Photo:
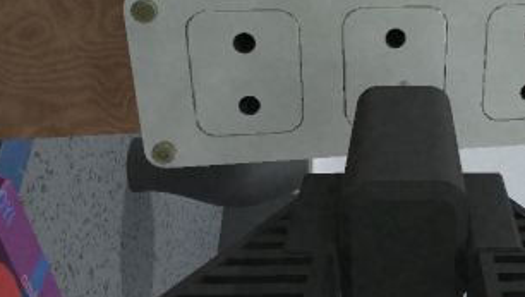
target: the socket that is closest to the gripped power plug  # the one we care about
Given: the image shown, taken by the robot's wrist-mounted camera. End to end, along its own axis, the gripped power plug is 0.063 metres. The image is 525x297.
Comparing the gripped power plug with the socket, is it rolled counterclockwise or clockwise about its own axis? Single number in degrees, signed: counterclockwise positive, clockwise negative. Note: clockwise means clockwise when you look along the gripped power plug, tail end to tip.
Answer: +1

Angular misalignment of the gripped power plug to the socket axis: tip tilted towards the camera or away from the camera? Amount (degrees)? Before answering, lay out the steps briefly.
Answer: Tip at (403, 118)
50 mm back along its center line: (403, 230)
If it were straight, that would be at (437, 229)
The difference has a component of 8.2 px towards the camera
At about 4.17 px/mm, that's 8.2 / 4.17 = 2.0 mm
Its tail end leans asin(2.0 / 50) = 2° that way, so its tip points away from the camera
Answer: Away, 2°

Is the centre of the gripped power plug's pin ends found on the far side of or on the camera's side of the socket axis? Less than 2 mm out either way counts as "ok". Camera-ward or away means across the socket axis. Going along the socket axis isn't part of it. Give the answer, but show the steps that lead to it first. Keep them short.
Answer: Tip at (403, 118), socket at (395, 69)
Gap along the axis ≈ 13.8 mm
Pushed straight in, it lands at (397, 98)
Its miss has a component of 28.4 px away from the camera
Scale that way ≈ 3.08 px/mm
Offset = 28.4 / 3.08 = 9.2 mm
Answer: Far side
